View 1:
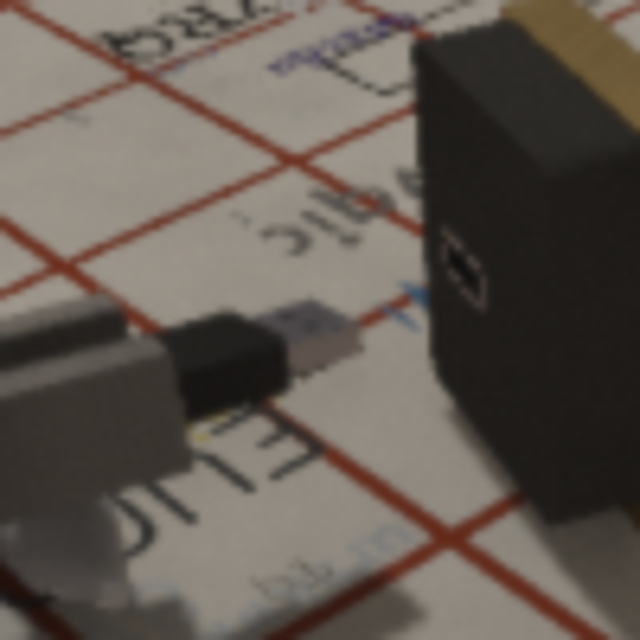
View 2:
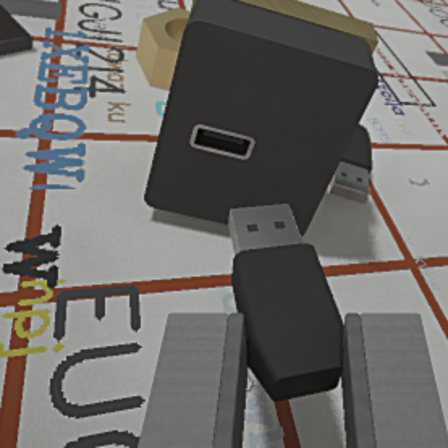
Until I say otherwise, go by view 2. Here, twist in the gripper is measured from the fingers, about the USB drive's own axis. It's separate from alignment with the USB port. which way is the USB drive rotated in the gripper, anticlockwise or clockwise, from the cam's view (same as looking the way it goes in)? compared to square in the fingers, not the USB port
clockwise
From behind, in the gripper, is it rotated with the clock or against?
with
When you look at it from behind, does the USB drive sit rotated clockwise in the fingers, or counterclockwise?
clockwise
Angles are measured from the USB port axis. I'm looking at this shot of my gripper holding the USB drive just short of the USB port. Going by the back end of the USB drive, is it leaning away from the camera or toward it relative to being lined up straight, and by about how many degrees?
Toward the camera, 5°
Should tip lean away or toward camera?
toward
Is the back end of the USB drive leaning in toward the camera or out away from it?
toward
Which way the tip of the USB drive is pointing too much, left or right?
It points too much to the left.
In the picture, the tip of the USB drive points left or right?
left
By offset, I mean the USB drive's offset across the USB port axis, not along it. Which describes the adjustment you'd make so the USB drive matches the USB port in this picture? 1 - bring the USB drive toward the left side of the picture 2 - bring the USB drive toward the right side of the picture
1
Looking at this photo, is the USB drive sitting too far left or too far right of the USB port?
It's sitting too far right.
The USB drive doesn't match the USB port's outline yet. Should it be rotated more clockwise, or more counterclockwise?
It should be rotated more clockwise.
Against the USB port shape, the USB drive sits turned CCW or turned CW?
CCW
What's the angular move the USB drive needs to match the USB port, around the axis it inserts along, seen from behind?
10 degrees clockwise
